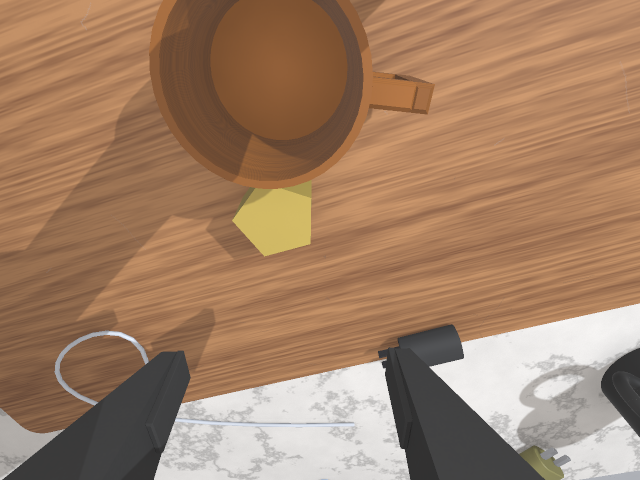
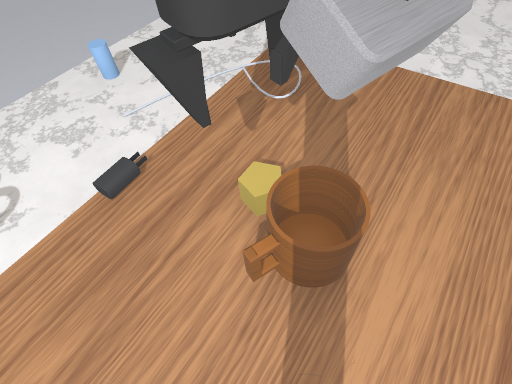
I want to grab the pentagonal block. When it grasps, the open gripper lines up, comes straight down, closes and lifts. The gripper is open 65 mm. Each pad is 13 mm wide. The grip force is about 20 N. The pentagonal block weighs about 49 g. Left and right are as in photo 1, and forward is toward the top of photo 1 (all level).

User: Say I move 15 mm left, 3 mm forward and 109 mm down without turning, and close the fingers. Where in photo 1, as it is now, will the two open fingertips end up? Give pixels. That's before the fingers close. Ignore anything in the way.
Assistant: (218, 214) and (328, 213)

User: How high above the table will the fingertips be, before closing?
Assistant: 30 mm

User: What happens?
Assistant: It's held firmly, and lifts cleanly.

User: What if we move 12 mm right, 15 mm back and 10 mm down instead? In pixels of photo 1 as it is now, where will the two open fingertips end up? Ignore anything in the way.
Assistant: (235, 371) and (410, 368)

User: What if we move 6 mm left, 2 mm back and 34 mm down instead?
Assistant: (199, 302) and (356, 300)

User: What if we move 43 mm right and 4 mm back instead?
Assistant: (319, 370) and (513, 367)
